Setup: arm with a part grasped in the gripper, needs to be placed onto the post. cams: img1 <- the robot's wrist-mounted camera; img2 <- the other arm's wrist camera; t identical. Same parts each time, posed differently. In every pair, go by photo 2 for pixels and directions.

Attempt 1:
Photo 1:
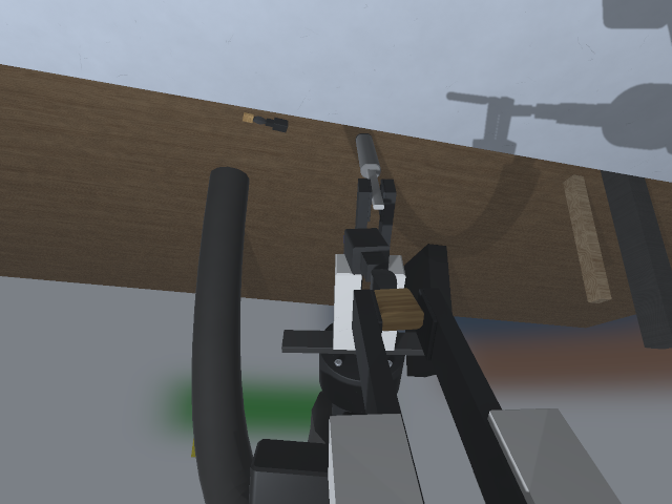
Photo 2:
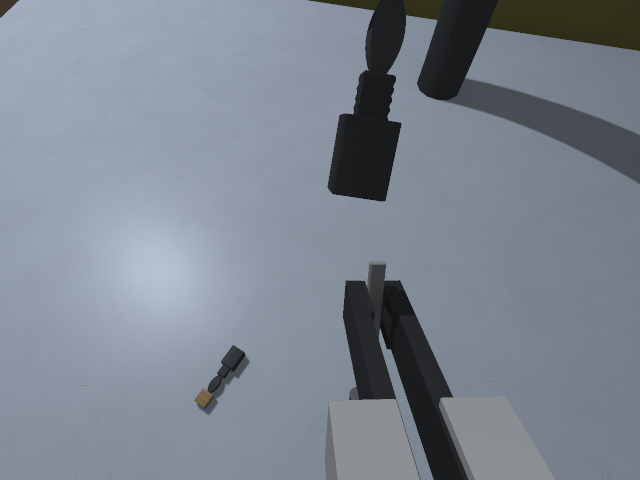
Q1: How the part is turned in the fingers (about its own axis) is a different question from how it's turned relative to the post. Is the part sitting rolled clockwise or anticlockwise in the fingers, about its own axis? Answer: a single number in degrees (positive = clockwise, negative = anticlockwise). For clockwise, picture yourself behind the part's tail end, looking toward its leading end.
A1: 0
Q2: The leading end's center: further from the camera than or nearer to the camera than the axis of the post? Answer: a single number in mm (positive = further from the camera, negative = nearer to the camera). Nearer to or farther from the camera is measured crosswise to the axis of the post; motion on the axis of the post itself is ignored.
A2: -8.3

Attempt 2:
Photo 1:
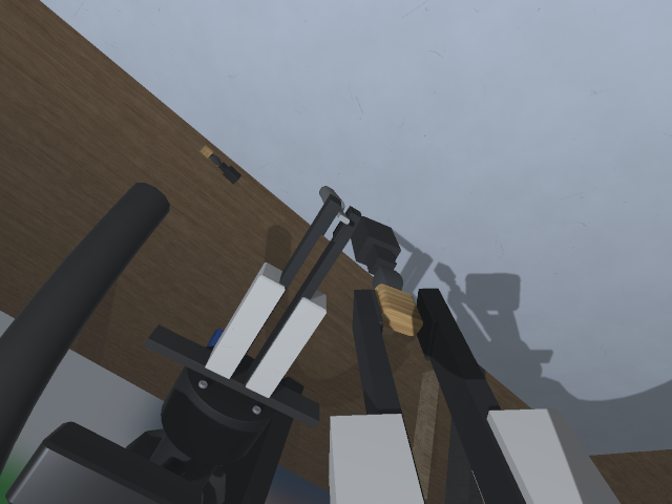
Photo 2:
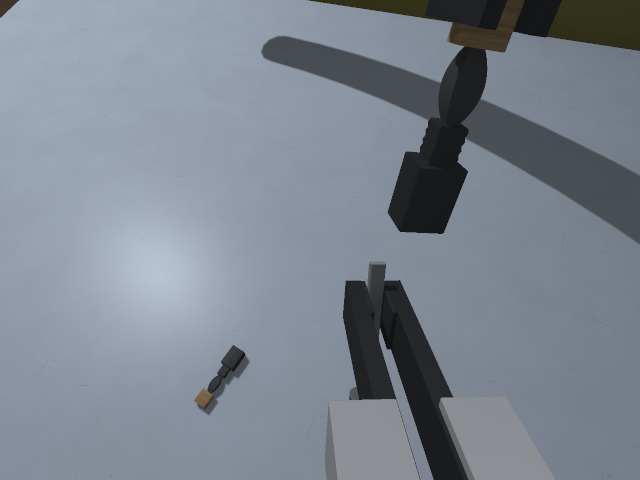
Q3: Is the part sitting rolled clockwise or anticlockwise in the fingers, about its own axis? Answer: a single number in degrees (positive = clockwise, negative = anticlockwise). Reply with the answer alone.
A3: 24
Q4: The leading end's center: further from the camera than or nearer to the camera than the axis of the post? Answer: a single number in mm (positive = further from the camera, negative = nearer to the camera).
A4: 5.3
